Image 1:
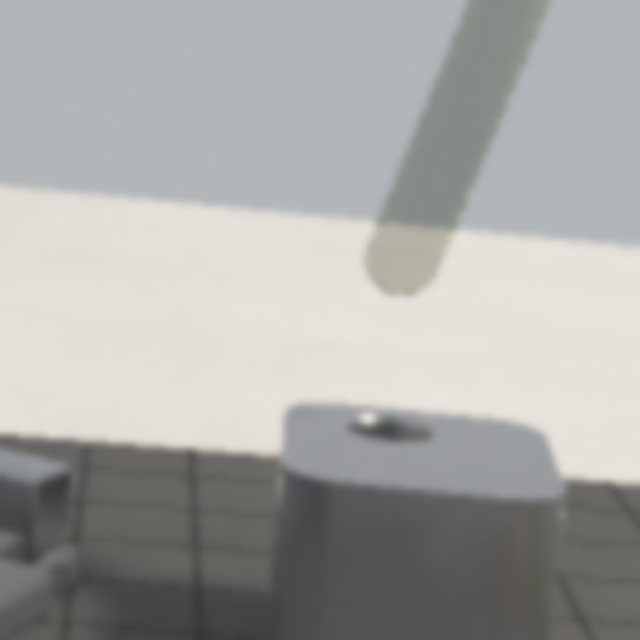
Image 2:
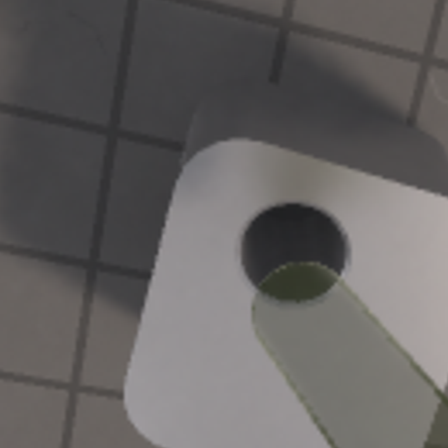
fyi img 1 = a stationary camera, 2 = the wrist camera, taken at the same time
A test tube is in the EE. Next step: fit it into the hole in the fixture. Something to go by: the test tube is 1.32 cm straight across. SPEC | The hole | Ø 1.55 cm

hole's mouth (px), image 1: [387, 428]
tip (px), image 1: [388, 293]
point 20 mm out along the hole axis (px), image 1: [396, 319]
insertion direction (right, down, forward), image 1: [-0.07, 0.99, 0.11]
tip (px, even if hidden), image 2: [288, 294]
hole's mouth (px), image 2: [293, 255]
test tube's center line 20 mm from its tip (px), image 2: [341, 362]
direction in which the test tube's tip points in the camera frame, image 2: [-0.44, -0.46, 0.77]
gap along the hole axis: 24.0 mm
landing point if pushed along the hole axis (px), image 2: [286, 234]
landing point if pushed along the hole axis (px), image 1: [377, 423]
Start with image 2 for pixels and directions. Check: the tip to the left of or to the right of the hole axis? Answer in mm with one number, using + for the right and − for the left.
-0.9
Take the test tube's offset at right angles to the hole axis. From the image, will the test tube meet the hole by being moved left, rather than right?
No
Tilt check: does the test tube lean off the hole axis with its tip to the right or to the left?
left
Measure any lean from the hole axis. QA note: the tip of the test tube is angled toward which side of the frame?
Left
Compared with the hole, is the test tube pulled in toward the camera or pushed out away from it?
Pulled in
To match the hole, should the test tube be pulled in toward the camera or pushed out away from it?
Pushed out
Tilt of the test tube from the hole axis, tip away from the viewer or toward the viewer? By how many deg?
4 deg toward
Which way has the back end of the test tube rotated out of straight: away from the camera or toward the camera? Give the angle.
Away from the camera, 4°
